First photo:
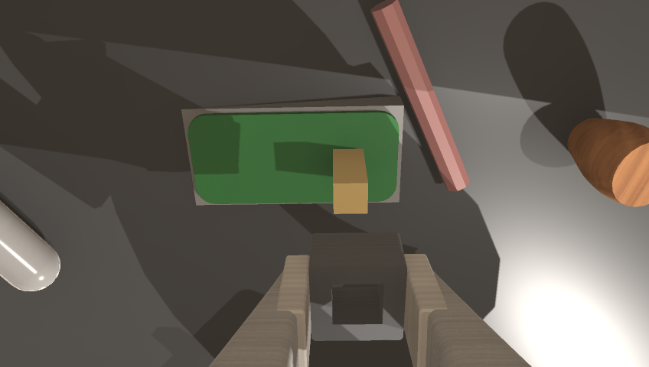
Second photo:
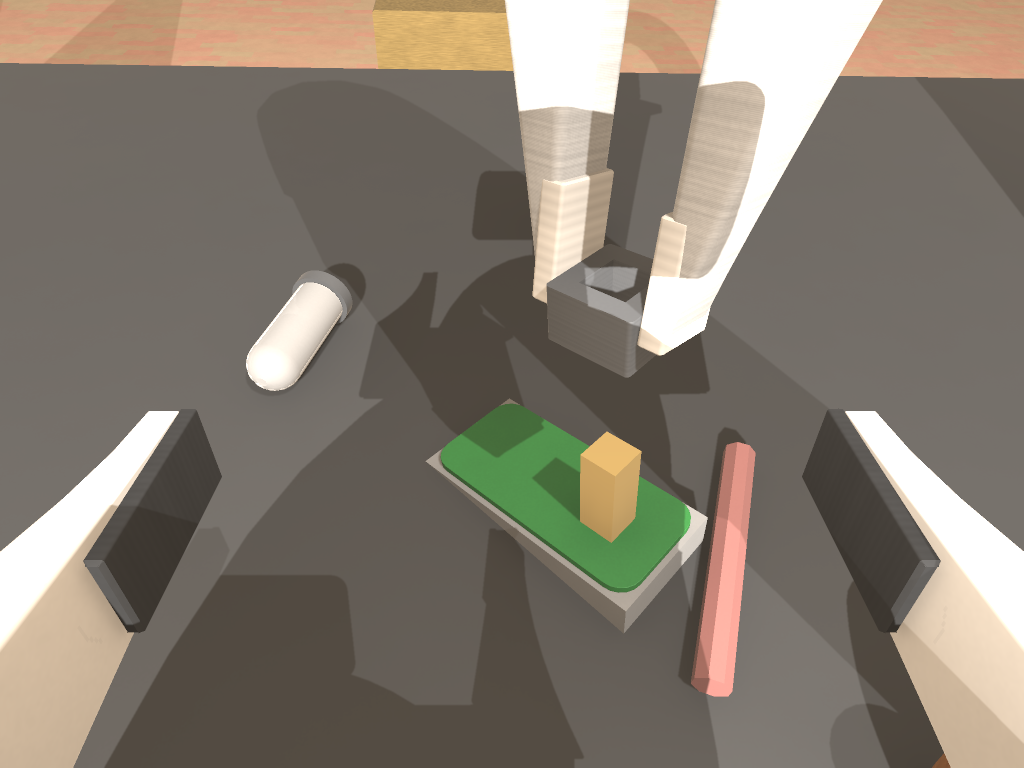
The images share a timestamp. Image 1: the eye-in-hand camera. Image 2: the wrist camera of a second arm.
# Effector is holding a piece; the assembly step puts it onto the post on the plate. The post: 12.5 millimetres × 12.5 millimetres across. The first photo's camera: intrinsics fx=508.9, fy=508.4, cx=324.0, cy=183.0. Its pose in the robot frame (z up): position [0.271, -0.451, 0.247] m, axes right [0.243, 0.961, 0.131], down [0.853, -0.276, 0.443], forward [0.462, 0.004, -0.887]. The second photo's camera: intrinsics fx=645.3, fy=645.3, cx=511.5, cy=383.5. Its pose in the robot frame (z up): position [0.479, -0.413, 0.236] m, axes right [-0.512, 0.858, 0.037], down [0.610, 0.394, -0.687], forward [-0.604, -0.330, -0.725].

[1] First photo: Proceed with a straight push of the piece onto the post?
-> Yes. It's lined up and straight, so slide it straight on.
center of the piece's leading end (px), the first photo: [355, 268]
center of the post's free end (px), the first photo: [350, 198]
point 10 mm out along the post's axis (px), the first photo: [351, 212]
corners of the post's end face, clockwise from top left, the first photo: [333, 183], [368, 183], [367, 213], [333, 213]
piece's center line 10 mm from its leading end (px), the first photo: [356, 290]
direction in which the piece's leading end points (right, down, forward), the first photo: [0.01, -0.45, 0.89]
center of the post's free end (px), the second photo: [610, 453]
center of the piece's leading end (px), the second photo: [616, 334]
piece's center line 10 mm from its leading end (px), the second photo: [618, 300]
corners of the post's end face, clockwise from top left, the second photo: [580, 454], [606, 431], [641, 451], [615, 476]
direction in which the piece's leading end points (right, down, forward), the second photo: [0.07, 0.75, 0.65]
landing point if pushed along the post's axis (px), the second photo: [610, 452]
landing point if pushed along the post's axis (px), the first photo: [350, 198]
